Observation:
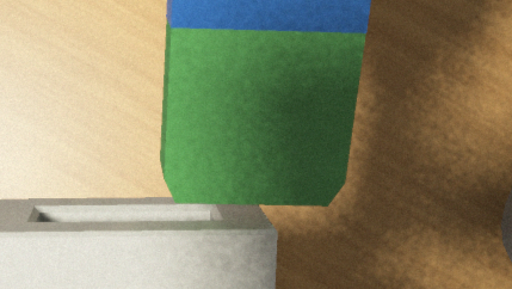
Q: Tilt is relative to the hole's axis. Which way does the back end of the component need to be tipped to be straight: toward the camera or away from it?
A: The back end needs to be tipped away from the camera.
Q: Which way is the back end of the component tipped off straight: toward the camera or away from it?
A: The back end is tipped toward the camera.
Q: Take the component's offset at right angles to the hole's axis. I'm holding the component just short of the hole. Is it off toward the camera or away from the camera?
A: It's off toward the camera.
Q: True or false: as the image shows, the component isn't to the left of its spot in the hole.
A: True
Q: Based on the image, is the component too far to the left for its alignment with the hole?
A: No
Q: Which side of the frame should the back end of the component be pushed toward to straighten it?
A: Left
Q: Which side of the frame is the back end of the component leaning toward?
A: Right
